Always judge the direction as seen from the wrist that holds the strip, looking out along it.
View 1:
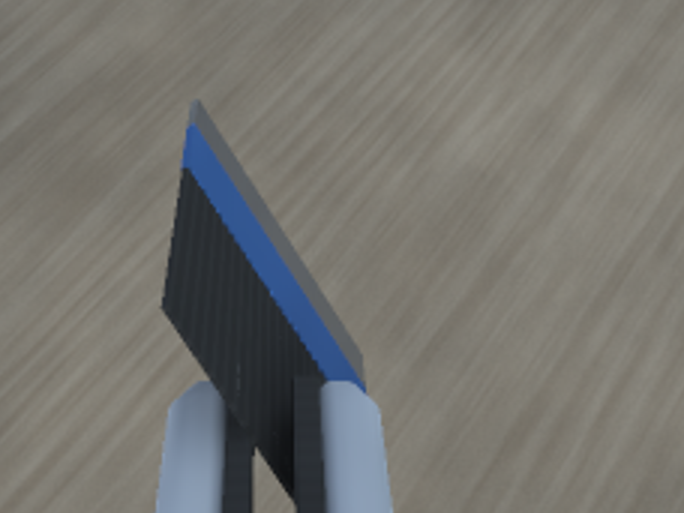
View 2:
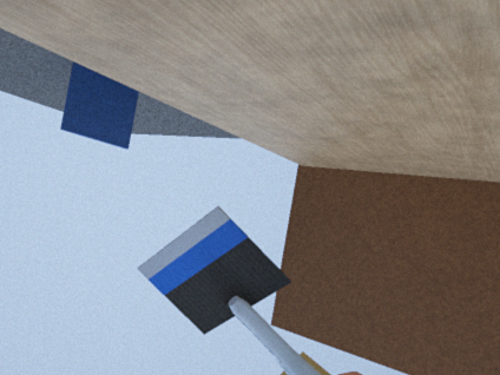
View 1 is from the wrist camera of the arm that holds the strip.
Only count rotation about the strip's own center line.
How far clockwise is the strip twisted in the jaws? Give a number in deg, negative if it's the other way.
-30
